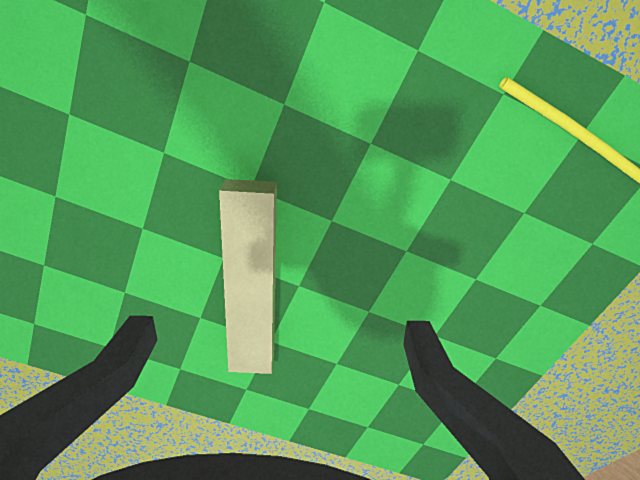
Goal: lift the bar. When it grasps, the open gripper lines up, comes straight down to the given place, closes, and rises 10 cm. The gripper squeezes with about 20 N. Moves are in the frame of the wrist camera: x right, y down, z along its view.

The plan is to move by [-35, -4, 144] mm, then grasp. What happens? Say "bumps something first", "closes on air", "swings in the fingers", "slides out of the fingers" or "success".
closes on air

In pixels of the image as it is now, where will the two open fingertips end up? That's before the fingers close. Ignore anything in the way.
[188, 274] and [306, 277]

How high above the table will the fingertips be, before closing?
31 mm
